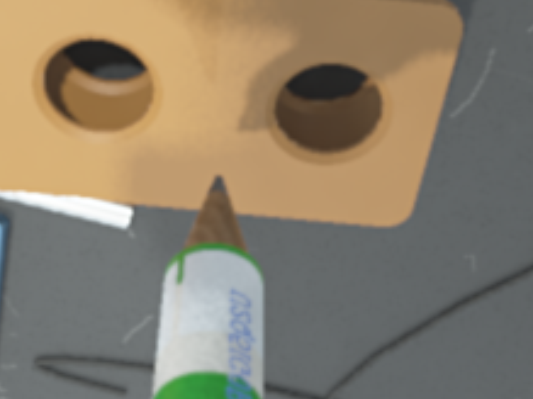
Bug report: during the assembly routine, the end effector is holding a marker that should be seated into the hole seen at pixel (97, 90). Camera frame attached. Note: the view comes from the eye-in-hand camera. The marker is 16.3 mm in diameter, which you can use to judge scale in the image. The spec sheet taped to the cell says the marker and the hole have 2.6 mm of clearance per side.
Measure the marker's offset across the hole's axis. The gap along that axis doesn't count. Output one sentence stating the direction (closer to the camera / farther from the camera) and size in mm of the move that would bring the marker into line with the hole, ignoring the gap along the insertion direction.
Move it 8.0 mm closer to the camera.
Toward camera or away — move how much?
8.0 mm toward the camera.
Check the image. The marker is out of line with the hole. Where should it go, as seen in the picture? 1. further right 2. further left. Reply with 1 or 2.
2
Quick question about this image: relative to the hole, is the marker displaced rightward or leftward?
It's displaced rightward.
